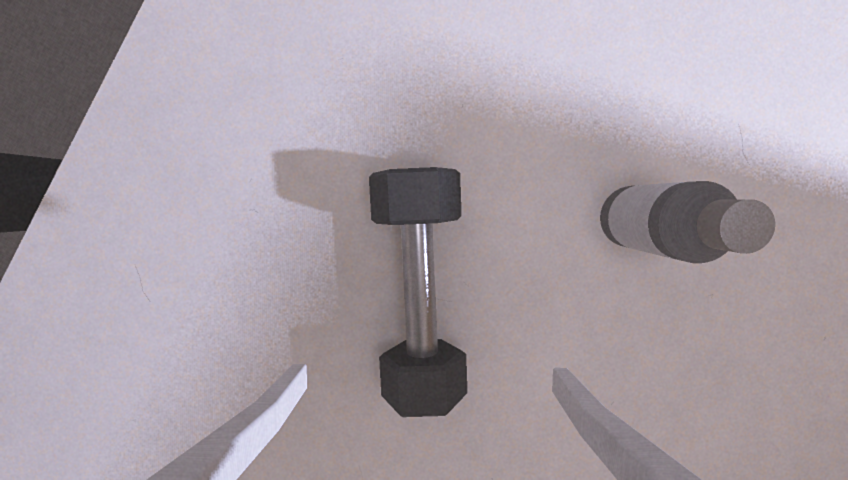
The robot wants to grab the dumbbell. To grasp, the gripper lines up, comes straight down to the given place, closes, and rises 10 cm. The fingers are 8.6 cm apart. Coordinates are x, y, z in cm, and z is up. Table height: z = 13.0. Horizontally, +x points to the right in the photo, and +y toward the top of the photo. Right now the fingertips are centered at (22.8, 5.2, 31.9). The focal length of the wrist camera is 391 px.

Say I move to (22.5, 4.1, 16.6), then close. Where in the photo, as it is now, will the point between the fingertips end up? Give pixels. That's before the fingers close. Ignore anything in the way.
(426, 298)

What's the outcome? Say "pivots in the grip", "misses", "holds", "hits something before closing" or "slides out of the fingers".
slides out of the fingers

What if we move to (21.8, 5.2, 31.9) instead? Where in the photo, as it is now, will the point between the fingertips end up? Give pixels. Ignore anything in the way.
(401, 378)

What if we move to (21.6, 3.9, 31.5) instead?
(394, 407)

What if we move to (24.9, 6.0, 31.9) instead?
(488, 356)
